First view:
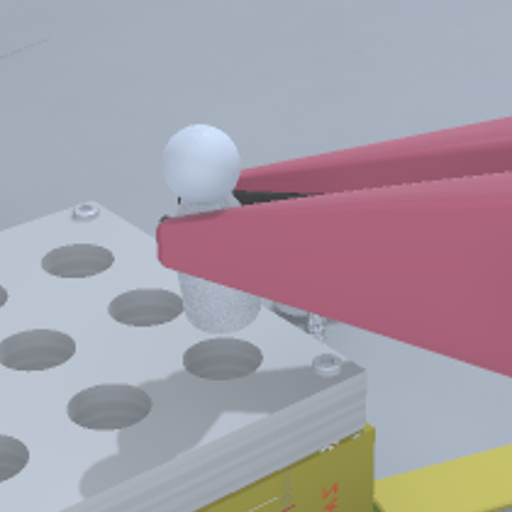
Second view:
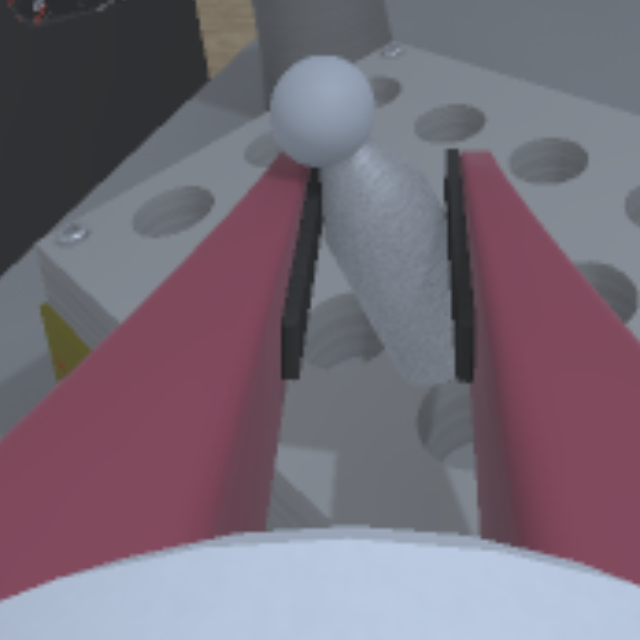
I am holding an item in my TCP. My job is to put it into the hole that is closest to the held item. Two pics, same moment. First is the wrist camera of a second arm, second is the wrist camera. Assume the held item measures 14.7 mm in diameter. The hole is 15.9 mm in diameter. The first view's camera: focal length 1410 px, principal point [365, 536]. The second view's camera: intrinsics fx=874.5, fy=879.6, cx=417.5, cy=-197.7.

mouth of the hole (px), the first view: [222, 358]
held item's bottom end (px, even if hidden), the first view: [222, 306]
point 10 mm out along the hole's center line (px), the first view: [220, 314]
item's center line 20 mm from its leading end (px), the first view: [211, 230]
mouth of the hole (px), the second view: [475, 415]
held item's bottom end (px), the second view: [447, 338]
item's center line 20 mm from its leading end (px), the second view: [378, 212]
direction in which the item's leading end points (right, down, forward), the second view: [0.45, 0.88, 0.14]
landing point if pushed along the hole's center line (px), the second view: [460, 423]
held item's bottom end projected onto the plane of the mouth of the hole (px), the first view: [226, 364]
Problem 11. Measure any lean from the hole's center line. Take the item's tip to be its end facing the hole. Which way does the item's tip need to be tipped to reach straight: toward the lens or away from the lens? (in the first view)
Toward the lens, by 18.2°.
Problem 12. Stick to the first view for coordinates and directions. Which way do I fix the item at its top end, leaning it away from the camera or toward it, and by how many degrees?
Away from the camera, 18.2°
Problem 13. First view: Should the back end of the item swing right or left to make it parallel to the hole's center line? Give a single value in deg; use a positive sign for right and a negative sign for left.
3.7
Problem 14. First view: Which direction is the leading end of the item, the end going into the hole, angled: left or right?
right
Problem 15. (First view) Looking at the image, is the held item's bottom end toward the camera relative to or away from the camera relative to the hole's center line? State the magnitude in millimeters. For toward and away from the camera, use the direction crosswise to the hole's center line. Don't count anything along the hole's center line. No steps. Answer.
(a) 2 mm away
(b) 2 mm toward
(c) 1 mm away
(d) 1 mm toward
b
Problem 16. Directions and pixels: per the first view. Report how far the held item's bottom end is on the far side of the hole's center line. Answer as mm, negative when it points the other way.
-2
